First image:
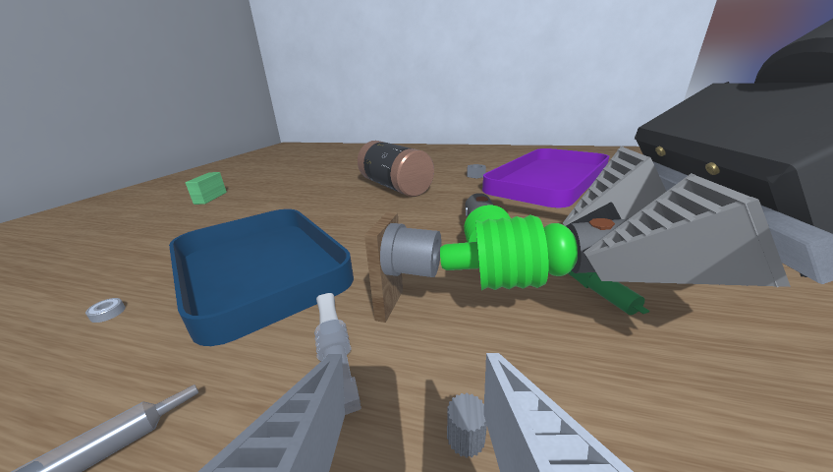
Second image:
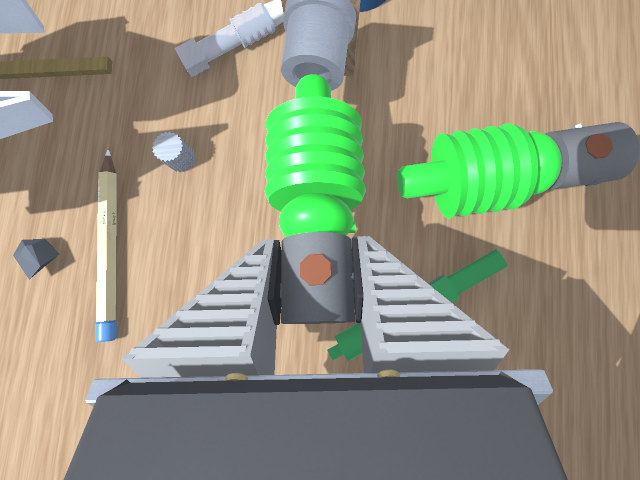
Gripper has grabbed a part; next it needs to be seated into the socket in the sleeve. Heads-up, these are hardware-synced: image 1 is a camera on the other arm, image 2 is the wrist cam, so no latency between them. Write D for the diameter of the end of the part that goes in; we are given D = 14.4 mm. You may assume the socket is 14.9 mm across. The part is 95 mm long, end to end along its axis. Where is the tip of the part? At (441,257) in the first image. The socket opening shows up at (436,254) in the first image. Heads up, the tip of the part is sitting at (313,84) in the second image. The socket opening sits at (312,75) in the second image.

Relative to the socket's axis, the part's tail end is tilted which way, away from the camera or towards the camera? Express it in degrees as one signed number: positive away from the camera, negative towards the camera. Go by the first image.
4

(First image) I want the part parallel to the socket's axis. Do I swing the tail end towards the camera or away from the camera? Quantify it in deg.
towards, 4°

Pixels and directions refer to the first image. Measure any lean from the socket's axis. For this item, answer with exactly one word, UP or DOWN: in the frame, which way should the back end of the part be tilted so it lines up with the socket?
DOWN

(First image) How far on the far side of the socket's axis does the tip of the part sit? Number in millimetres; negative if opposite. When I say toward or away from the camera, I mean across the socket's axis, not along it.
1.5

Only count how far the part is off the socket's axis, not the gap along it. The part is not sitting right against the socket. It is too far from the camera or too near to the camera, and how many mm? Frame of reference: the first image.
Too far from the camera, by 1.5 mm.
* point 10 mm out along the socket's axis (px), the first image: (454,256)
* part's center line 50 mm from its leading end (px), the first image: (537,250)
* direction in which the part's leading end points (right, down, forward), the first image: [-0.98, 0.08, 0.19]
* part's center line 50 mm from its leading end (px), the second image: (315,198)
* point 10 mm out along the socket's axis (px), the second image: (309,98)
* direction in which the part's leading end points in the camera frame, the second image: [-0.02, -0.97, 0.26]
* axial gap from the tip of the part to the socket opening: 2.7 mm
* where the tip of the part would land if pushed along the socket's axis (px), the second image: (313,78)
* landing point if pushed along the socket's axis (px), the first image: (436,257)
